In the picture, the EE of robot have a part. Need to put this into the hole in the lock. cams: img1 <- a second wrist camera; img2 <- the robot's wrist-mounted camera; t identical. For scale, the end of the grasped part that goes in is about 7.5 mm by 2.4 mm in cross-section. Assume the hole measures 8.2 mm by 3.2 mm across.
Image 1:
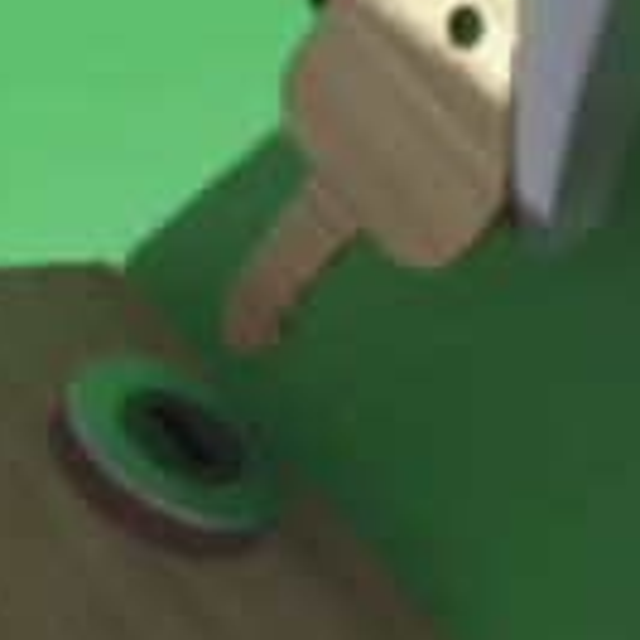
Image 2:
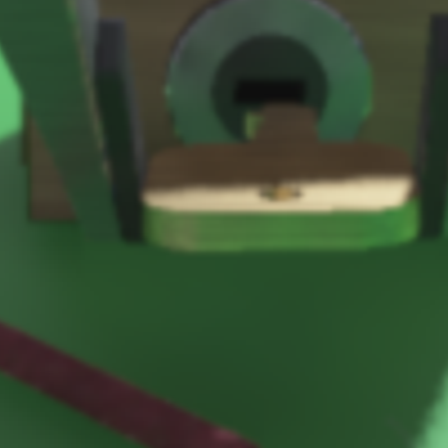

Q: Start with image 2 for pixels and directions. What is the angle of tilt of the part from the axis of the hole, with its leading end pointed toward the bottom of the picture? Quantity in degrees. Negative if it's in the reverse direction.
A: 1

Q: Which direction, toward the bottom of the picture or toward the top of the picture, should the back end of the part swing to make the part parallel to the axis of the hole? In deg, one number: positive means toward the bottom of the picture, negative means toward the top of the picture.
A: 1

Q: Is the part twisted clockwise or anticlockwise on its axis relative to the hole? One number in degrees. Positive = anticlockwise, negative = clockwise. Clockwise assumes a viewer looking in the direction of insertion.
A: 4

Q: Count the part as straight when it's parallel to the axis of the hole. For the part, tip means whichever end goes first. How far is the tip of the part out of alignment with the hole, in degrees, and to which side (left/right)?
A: 6 degrees, right

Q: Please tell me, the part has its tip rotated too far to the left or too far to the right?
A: Too far to the right.
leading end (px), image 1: (238, 345)
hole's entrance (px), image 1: (182, 436)
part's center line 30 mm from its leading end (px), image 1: (421, 99)
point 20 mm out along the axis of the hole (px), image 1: (280, 271)
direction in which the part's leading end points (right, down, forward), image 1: [-0.55, 0.70, 0.46]
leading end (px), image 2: (279, 115)
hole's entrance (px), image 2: (270, 91)
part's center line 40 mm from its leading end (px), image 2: (280, 220)
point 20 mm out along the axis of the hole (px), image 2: (291, 135)
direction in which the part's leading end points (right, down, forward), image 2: [0.01, -0.37, 0.93]
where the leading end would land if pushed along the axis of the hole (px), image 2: (267, 91)
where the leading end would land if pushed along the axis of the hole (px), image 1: (184, 438)

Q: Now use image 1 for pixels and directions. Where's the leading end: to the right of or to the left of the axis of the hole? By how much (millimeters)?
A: right, 0.2 mm

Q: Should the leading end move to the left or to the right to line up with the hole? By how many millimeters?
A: left, 0.2 mm

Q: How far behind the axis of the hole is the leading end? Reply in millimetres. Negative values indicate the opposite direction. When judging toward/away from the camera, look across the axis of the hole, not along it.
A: -0.2
